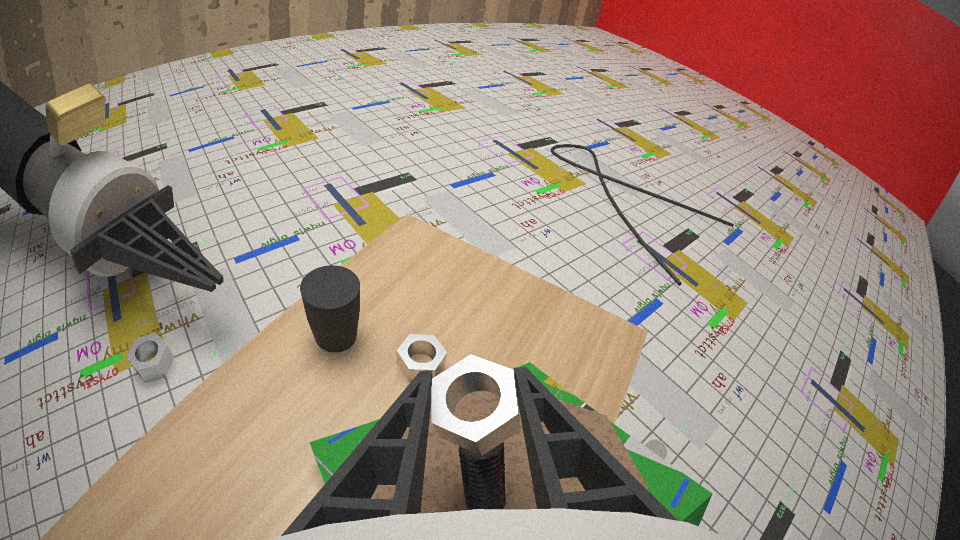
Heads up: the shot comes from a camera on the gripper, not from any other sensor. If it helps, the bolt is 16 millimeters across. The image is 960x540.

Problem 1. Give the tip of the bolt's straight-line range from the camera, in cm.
15.7 cm

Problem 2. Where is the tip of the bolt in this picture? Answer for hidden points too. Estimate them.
(480, 442)

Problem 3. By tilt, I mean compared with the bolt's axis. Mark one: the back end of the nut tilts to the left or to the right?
left

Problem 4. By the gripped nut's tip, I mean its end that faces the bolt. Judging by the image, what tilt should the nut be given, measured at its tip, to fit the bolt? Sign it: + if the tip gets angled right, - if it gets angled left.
-6.5°

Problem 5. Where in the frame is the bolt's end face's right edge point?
(502, 440)

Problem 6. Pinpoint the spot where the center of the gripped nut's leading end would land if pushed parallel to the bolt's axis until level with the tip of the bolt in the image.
(481, 442)

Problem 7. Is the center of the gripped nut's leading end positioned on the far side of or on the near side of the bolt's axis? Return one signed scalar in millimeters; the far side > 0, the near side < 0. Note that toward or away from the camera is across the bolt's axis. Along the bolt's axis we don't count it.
0.0

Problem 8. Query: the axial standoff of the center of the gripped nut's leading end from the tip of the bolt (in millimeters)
13.0

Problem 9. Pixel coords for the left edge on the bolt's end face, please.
(459, 443)

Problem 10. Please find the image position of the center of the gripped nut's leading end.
(479, 413)

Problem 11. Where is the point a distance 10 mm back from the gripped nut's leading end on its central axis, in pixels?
(474, 401)

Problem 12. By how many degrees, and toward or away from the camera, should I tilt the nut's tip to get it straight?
26.5 degrees, toward the camera.

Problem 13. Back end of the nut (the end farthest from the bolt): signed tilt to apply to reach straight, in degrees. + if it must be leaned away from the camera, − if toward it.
26.5°

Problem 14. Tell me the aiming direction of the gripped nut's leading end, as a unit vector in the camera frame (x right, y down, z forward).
[0.14, 0.66, 0.74]

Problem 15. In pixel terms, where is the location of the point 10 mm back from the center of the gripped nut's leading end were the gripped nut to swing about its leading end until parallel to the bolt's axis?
(477, 389)

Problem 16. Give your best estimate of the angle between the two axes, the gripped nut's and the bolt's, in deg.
27.2
